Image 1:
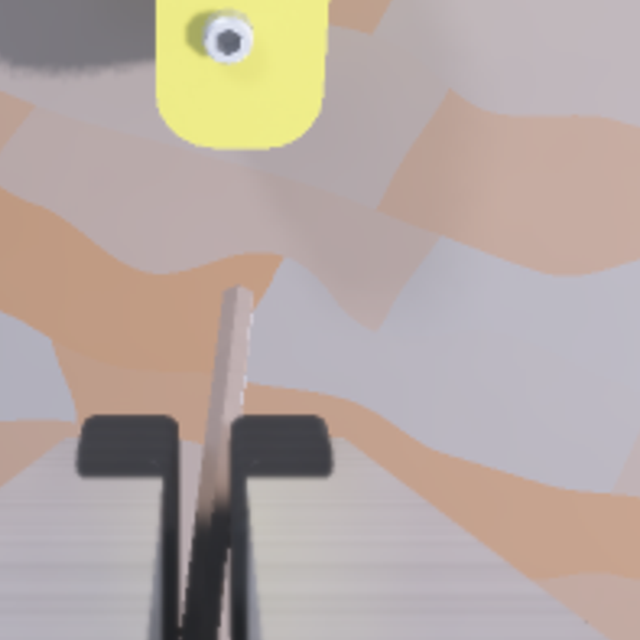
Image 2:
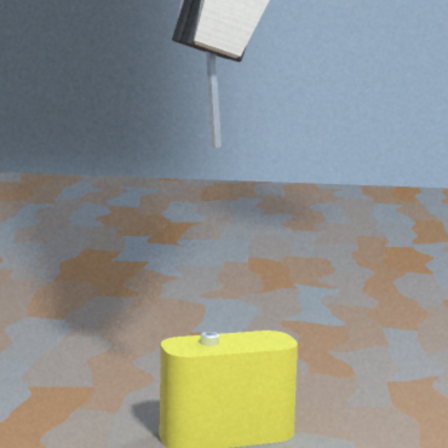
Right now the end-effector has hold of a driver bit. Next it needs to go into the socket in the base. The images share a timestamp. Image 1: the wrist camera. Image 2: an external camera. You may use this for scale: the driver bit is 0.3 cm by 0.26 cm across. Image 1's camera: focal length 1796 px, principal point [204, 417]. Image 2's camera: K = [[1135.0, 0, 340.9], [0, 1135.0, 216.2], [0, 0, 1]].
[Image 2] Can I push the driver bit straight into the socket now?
No. Swing the driver bit's rear end 5° right and 3° toward the camera, pivoting on its tip. Move the driver bit 0.7 mm left. Then guide it straight in.
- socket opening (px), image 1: [228, 42]
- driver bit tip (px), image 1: [238, 297]
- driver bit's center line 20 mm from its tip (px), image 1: [222, 439]
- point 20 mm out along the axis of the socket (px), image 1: [230, 117]
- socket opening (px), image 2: [210, 333]
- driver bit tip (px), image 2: [216, 147]
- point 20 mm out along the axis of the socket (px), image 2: [211, 270]
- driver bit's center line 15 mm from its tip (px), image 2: [213, 96]
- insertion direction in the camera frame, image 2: [-0.05, 0.98, 0.20]
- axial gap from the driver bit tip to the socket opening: 58.0 mm
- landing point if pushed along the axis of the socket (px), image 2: [212, 333]
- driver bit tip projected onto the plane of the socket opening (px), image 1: [230, 37]
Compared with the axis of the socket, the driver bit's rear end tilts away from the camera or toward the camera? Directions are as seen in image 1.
away
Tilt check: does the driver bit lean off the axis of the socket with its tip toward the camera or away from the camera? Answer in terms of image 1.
toward
